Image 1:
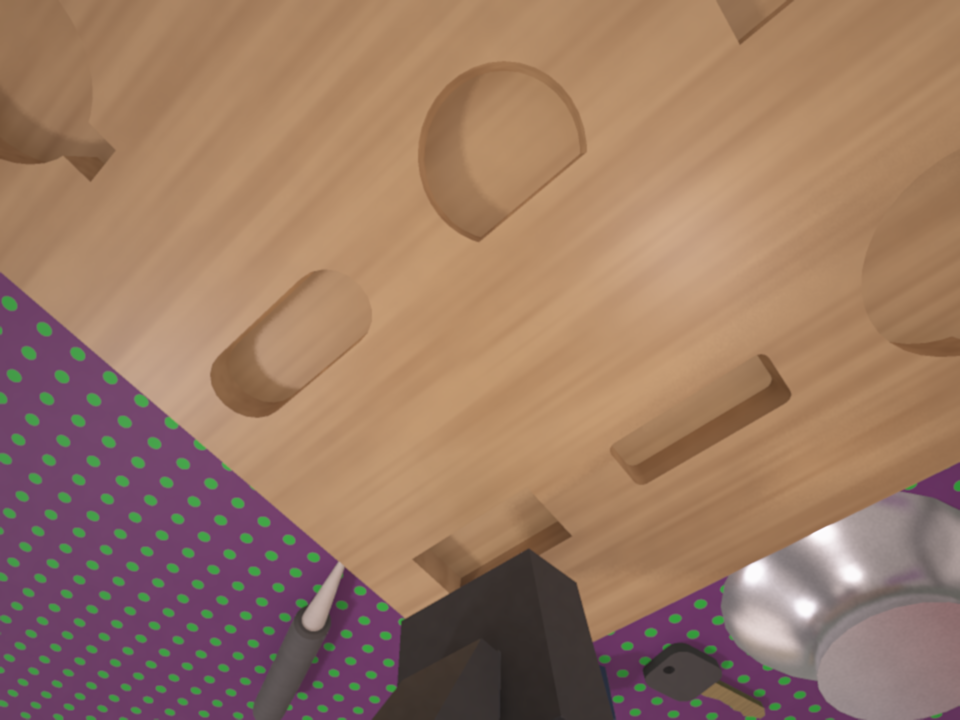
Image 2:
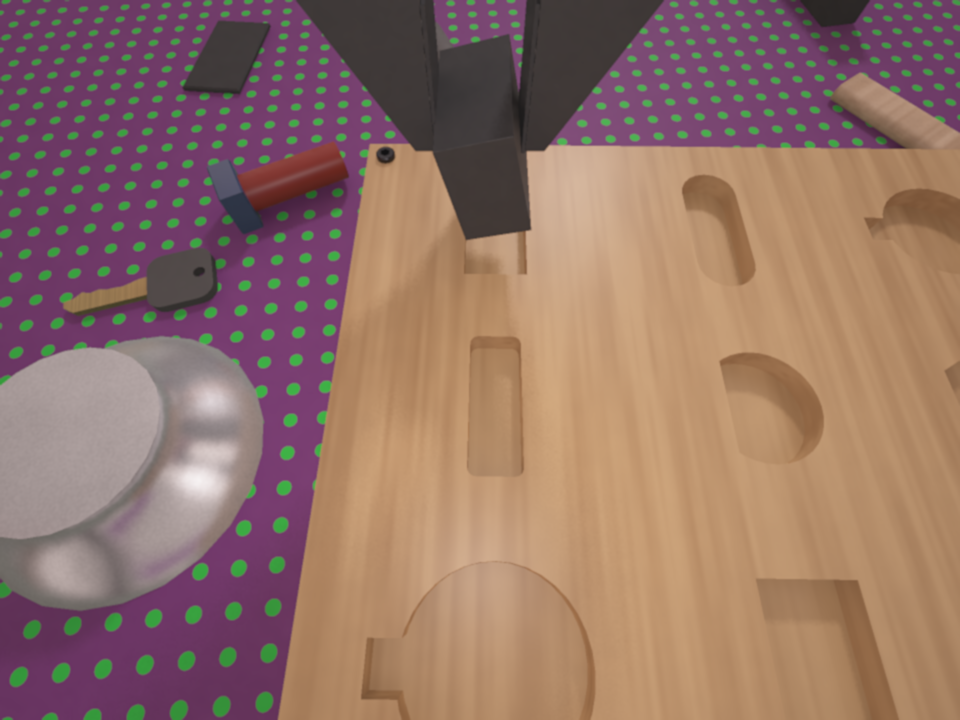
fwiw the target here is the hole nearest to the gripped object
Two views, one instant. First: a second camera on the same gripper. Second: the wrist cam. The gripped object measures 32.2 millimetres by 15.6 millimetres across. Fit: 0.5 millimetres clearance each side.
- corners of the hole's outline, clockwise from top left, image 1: (411, 559), (526, 486), (572, 536), (458, 601)
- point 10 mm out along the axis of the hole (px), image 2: (496, 197)
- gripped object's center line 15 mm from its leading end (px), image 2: (484, 134)
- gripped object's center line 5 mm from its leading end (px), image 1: (490, 627)
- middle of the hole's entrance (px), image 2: (495, 224)
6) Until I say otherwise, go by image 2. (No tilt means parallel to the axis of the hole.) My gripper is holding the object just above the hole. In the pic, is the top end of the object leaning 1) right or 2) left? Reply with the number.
2
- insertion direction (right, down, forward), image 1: [0.05, -0.37, 0.93]
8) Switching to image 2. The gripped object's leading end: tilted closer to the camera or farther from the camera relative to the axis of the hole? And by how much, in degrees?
1° closer
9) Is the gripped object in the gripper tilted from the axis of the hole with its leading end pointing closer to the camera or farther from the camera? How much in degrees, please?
1° closer
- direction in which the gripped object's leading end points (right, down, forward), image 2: [0.23, 0.43, 0.87]
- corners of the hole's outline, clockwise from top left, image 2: (467, 179), (524, 180), (527, 274), (463, 273)
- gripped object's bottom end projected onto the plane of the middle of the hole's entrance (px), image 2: (495, 223)
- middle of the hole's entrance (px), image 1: (490, 547)
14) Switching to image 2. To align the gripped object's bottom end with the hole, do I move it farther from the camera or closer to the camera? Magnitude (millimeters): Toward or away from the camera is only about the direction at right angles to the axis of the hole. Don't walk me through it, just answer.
0.2 mm closer
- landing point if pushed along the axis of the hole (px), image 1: (489, 548)
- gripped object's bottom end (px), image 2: (497, 185)
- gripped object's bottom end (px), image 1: (487, 601)
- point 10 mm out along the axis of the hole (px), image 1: (489, 584)
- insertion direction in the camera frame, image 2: [0.00, 0.42, 0.91]
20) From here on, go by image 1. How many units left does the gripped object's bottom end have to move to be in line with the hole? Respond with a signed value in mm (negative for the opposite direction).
-0.2
